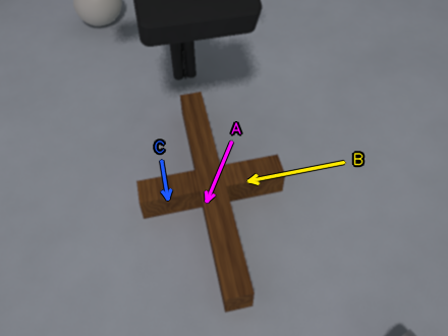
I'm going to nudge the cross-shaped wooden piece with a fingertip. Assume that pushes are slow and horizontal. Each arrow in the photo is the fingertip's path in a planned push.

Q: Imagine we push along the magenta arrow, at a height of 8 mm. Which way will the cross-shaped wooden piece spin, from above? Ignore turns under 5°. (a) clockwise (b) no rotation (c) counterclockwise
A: b
